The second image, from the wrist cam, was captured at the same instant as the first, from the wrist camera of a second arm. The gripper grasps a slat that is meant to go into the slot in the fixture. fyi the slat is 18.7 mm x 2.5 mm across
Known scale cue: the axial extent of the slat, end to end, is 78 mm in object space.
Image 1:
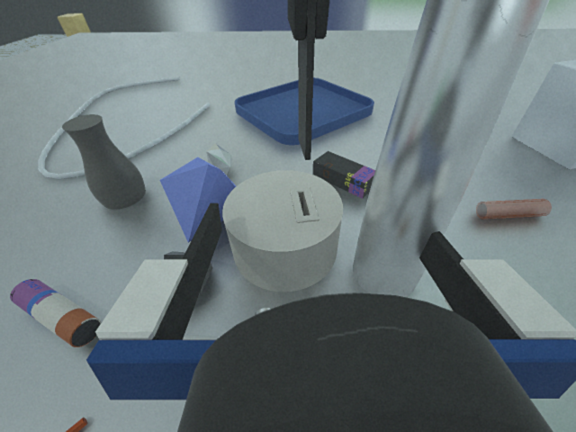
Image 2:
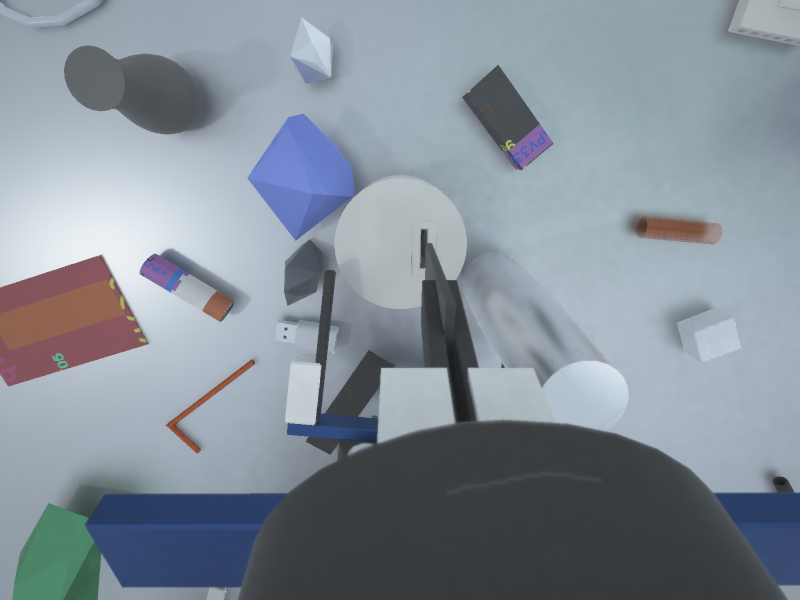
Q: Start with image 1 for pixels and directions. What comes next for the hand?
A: It's lined up and straight, so push it straight in.

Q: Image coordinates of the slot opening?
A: (303, 202)

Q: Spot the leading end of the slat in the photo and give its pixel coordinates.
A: (304, 149)

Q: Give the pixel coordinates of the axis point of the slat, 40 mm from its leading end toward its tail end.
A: (305, 50)

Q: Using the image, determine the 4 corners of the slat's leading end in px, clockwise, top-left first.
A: (298, 139), (303, 139), (310, 160), (305, 160)

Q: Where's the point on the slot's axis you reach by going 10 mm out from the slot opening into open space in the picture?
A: (303, 187)

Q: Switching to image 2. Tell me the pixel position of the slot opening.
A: (423, 249)

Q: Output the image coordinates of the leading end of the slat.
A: (428, 265)

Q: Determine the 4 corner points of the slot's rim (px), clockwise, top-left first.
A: (420, 229), (427, 229), (426, 268), (420, 268)

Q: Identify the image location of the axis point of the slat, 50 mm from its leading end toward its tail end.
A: (439, 304)

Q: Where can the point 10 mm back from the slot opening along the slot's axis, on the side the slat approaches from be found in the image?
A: (425, 253)

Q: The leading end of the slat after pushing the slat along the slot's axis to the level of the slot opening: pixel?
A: (423, 249)

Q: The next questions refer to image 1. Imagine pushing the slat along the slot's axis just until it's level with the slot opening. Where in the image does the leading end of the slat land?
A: (303, 202)
